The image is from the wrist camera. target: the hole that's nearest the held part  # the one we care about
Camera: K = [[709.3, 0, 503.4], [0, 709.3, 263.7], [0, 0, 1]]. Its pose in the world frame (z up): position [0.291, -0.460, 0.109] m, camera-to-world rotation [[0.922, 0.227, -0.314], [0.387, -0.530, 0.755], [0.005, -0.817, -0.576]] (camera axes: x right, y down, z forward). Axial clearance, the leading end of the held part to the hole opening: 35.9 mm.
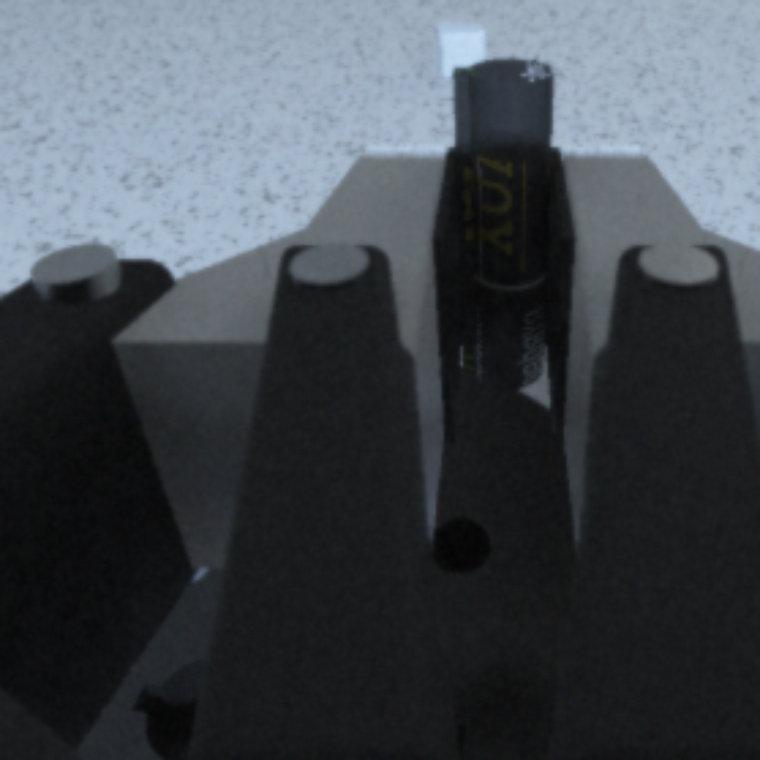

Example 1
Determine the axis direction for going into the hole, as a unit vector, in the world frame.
[0.00, 0.00, -1.00]
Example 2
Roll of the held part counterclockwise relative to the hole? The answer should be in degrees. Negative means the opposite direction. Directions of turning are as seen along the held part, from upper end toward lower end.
8
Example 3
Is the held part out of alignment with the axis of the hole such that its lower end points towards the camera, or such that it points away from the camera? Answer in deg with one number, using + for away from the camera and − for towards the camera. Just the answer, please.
-4
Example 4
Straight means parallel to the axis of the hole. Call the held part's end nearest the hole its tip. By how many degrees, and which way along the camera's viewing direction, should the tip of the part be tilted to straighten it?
4° away from the camera
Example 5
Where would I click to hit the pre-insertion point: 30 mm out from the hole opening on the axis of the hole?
(452, 391)
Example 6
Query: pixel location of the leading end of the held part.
(509, 367)
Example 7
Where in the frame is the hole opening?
(460, 544)
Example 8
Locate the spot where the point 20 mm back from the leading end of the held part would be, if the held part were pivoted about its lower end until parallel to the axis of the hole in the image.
(511, 209)
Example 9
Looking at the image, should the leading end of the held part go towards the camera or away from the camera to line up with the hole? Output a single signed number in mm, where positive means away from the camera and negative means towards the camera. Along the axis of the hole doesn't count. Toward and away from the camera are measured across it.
2.3
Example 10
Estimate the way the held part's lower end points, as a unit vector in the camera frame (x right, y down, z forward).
[0.00, 0.86, 0.52]
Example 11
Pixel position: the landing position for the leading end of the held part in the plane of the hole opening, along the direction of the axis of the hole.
(507, 557)
